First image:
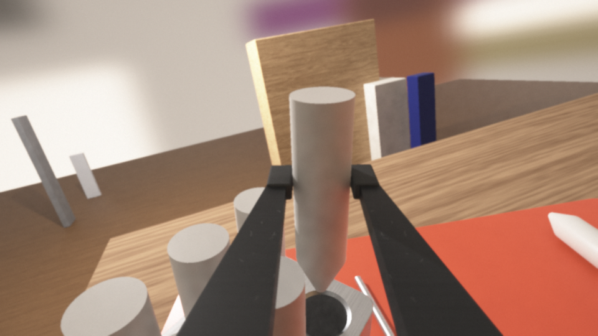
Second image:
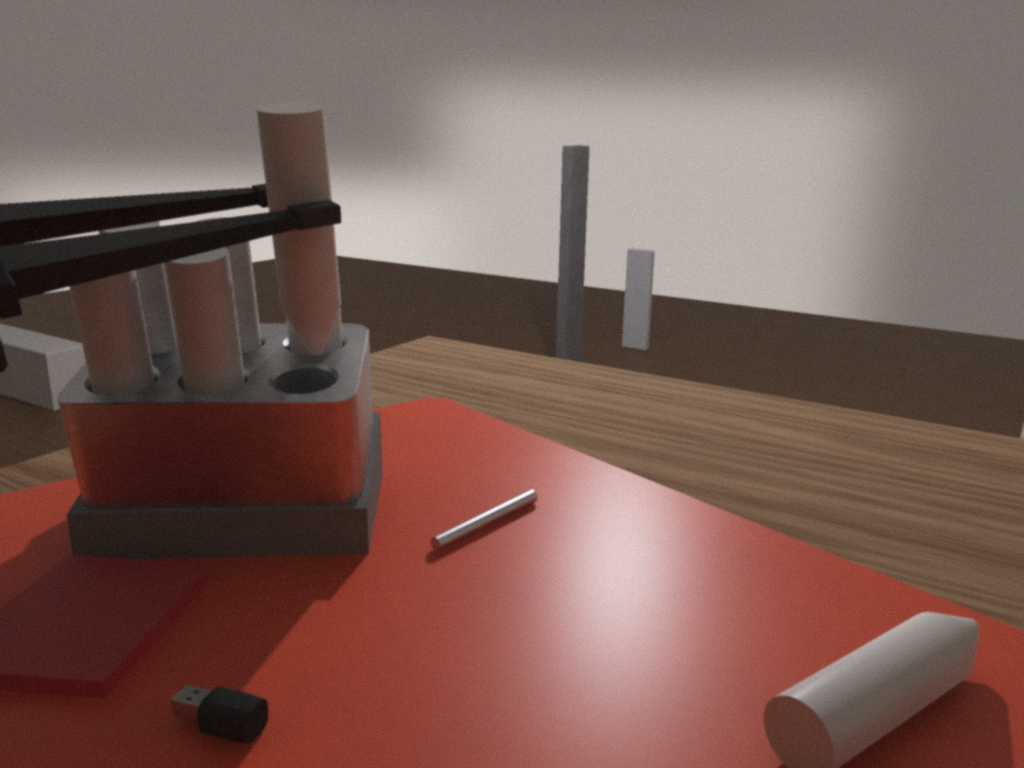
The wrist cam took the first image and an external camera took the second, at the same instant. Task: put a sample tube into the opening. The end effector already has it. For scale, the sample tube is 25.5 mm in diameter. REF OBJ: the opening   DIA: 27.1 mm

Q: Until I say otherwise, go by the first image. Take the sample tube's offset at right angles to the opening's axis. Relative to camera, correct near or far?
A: Near

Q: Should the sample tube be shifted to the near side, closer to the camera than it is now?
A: Yes

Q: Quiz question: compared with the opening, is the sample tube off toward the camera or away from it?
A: Away from it

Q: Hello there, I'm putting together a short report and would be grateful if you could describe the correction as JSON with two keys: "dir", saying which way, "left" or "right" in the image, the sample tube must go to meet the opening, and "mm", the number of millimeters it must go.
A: {"dir": "right", "mm": 1.0}
